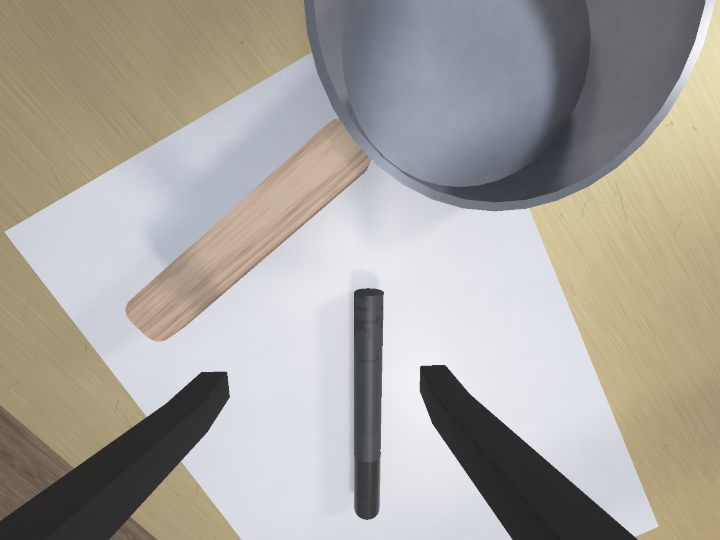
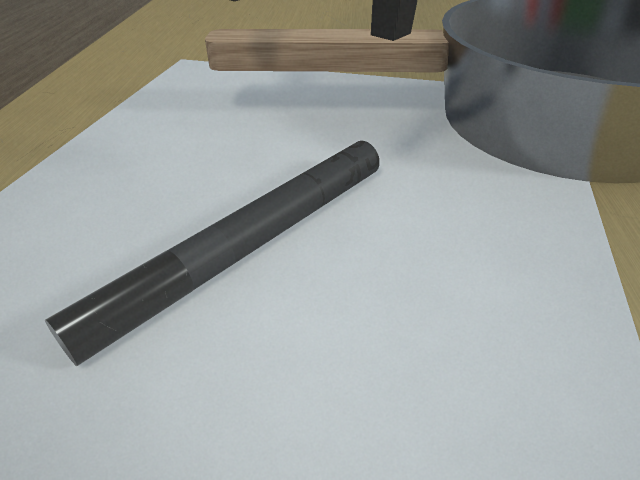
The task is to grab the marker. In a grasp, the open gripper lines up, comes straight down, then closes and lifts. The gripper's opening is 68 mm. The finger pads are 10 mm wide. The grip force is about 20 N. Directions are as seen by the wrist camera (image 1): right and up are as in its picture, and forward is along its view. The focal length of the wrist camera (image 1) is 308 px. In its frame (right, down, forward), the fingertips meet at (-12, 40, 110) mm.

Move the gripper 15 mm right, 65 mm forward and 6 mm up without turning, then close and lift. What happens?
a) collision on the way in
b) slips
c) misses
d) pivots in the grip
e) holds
e

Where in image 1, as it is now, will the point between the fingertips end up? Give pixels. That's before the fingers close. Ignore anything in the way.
(364, 329)
